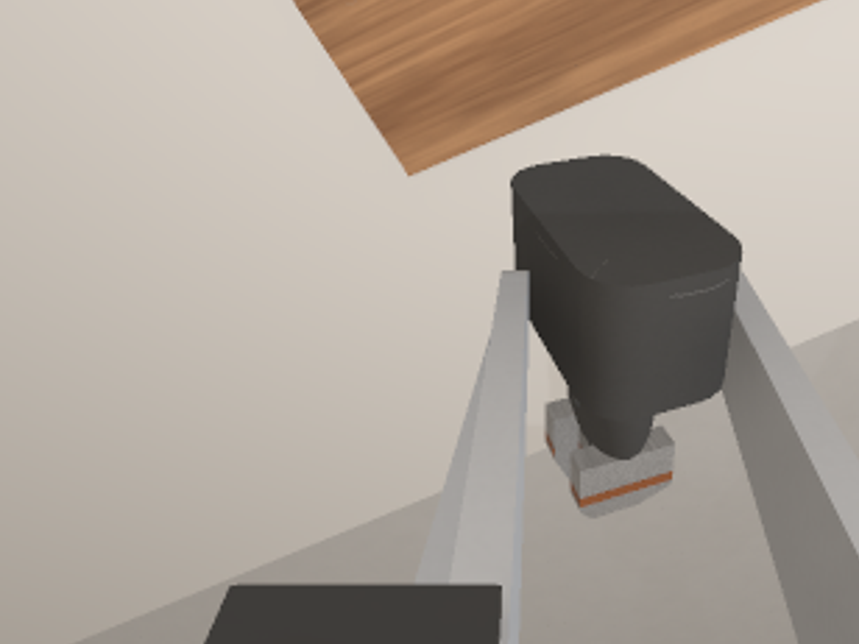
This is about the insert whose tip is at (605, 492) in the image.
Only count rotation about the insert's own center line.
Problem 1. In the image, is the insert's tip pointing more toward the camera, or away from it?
Away
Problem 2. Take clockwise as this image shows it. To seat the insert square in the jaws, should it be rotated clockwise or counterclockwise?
Clockwise
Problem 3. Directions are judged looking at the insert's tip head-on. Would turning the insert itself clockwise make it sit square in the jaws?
No
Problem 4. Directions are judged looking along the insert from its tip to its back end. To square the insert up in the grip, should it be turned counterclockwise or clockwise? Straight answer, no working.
Counterclockwise
